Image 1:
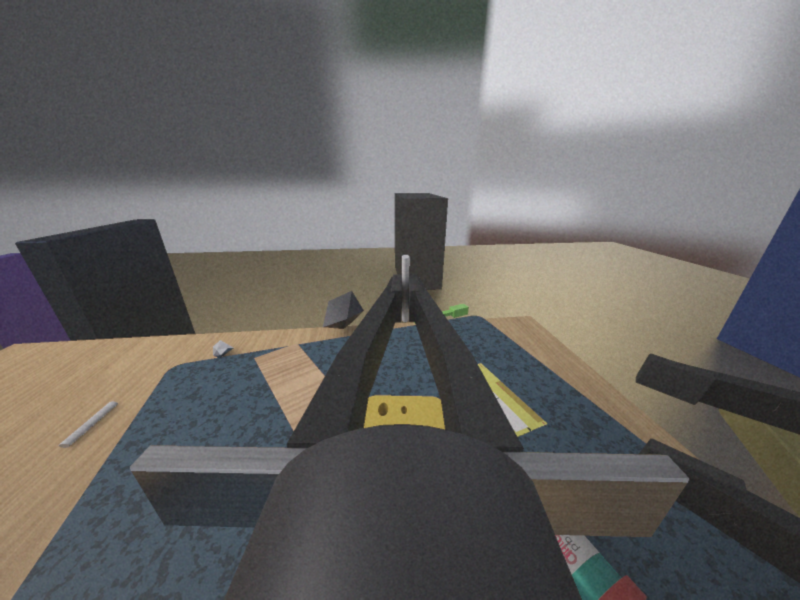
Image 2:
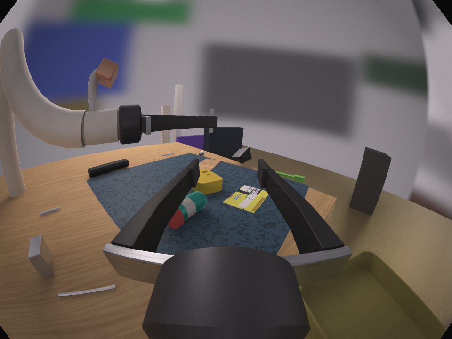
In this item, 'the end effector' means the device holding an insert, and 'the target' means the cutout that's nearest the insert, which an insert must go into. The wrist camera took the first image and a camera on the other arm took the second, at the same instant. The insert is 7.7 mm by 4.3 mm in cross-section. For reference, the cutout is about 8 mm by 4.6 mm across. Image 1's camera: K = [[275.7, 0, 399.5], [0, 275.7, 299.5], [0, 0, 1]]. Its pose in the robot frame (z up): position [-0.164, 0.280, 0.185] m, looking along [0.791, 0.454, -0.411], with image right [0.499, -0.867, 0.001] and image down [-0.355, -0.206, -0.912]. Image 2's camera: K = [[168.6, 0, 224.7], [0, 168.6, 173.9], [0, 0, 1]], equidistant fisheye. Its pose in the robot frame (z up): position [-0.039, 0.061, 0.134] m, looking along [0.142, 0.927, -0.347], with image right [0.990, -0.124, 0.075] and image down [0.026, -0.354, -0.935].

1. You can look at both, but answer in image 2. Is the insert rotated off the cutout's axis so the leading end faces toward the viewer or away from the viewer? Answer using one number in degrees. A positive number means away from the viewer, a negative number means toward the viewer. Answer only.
0
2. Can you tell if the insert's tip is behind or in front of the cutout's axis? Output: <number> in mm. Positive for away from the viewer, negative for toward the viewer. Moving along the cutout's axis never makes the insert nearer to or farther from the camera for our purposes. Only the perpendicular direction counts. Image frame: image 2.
0.0
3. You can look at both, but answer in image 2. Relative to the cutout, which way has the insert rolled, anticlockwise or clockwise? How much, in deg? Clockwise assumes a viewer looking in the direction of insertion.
Hard to tell from this view: somewhere between 24° clockwise and 4° anticlockwise. I'd look again from closer, or from another side.
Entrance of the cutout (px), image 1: [404, 409]
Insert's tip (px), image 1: [405, 319]
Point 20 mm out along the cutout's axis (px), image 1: [404, 389]
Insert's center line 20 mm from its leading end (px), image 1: [405, 291]
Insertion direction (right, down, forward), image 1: [0.00, 0.91, 0.41]
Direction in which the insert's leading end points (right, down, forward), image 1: [0.00, 0.91, 0.41]
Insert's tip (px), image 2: [210, 132]
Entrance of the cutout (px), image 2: [208, 174]
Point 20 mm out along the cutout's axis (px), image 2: [209, 164]
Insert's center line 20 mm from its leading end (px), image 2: [211, 121]
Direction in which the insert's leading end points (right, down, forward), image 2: [-0.07, 0.94, 0.35]
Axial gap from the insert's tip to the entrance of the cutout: 78.3 mm
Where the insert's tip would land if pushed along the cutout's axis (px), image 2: [208, 174]
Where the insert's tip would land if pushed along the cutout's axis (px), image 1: [404, 409]
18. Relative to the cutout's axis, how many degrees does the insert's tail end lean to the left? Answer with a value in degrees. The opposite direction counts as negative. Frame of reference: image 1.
0
